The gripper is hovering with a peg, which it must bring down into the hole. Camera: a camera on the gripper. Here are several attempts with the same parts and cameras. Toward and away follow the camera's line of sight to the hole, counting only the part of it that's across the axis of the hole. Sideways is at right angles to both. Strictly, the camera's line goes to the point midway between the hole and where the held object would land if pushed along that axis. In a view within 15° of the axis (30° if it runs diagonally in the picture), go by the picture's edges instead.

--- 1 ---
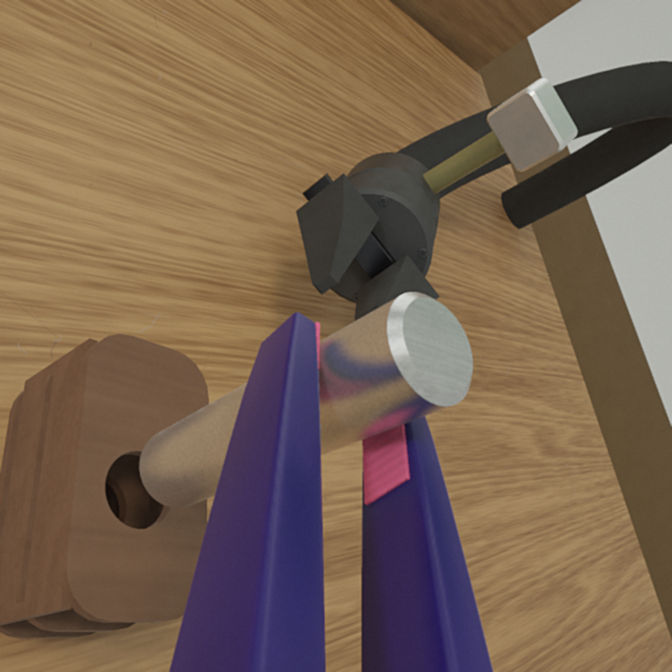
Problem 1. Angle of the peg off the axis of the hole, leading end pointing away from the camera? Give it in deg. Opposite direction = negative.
+8

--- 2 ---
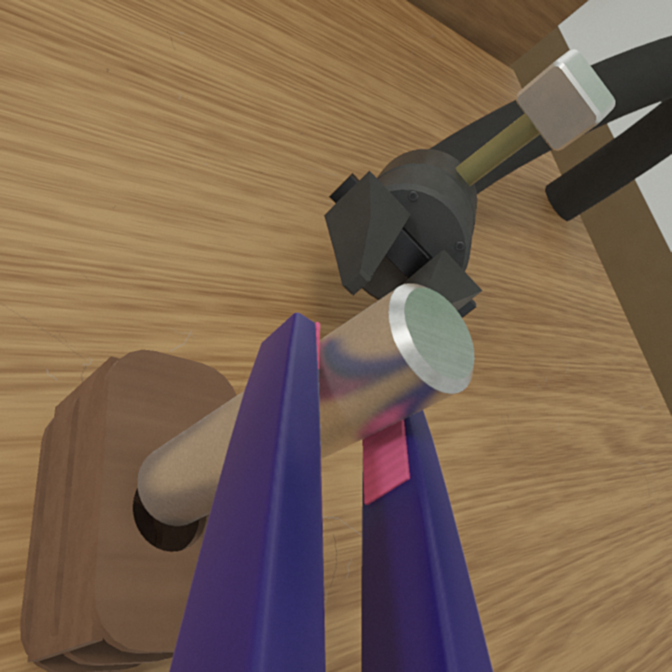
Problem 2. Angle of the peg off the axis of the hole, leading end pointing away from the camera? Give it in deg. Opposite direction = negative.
+1

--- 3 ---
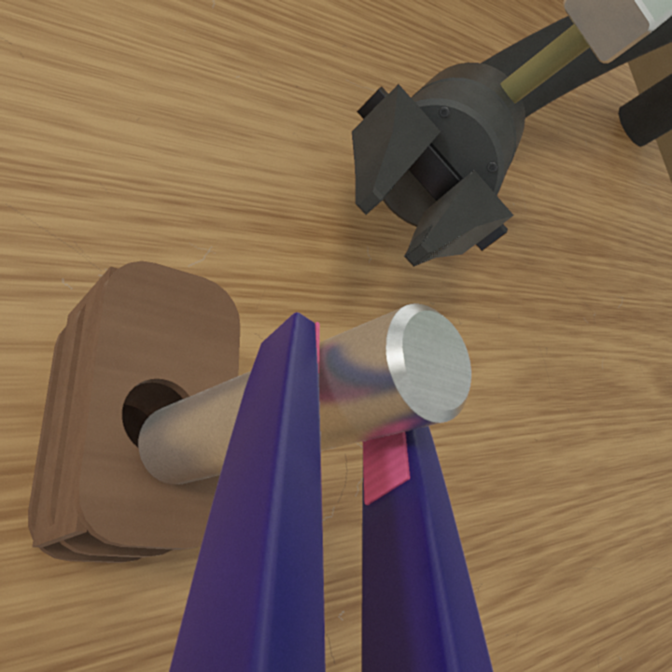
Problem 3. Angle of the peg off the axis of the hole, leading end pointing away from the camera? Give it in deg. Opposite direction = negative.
-1
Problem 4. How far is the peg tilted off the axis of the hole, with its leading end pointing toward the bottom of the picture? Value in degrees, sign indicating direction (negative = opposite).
-4

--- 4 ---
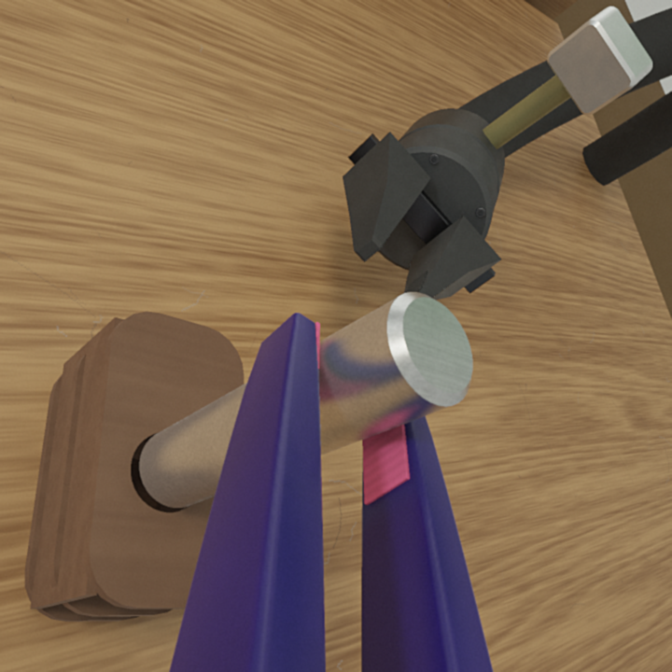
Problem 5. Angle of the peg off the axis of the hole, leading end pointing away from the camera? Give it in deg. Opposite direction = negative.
0
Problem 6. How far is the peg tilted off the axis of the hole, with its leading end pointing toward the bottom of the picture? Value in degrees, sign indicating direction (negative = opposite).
0

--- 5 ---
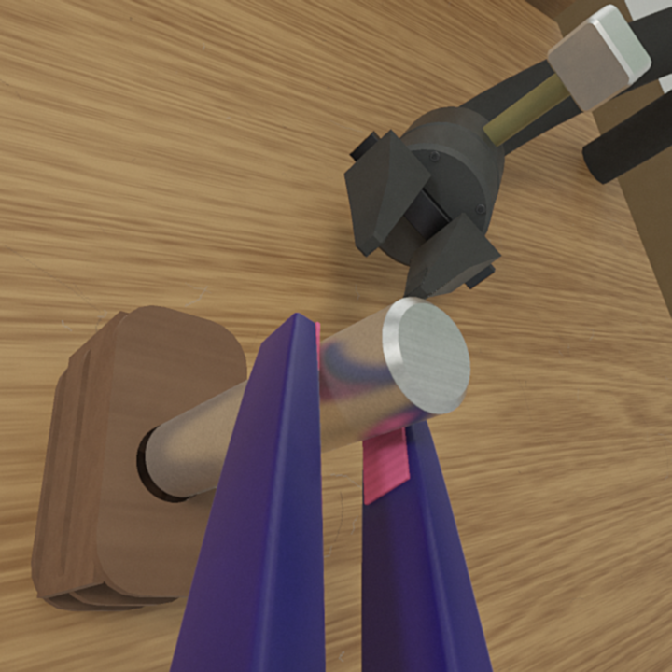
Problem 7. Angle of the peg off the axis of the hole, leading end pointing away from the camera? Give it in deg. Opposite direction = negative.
+3
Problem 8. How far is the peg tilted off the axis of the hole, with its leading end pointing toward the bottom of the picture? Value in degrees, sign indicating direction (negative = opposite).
-2

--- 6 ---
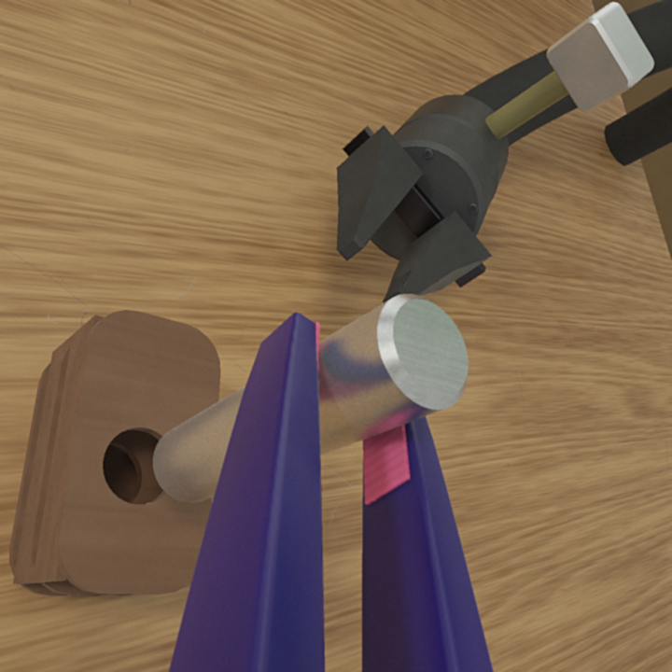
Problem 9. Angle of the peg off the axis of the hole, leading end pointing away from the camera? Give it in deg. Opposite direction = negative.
+1
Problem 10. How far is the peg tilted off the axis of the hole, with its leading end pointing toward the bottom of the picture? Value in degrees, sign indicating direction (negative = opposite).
+4

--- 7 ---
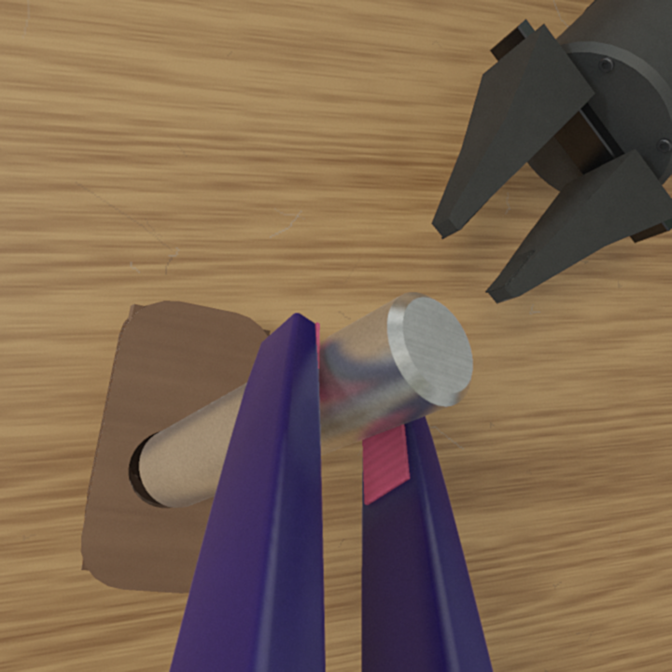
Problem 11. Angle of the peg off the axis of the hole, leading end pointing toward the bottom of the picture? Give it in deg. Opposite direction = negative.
+22
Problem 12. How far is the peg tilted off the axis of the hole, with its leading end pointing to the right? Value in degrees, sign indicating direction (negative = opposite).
-23

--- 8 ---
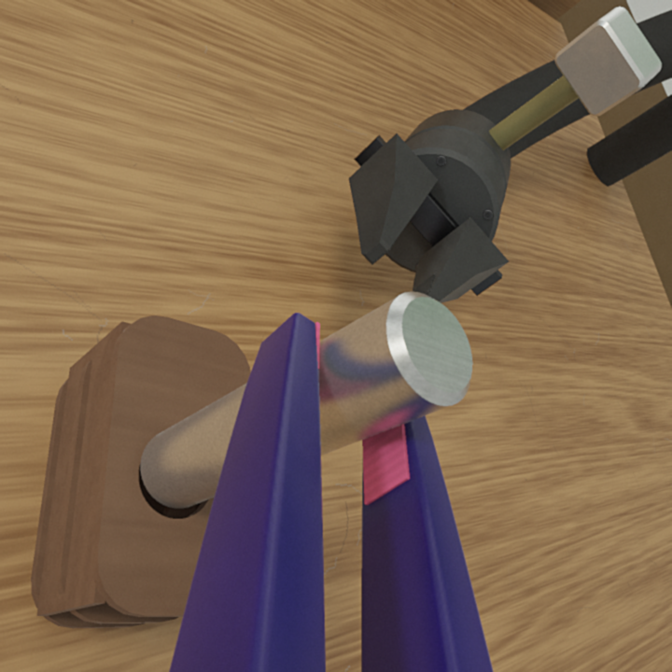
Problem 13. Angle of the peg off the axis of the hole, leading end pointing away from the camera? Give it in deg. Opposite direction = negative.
0
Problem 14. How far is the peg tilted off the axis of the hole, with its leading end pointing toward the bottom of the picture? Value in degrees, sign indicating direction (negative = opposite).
0
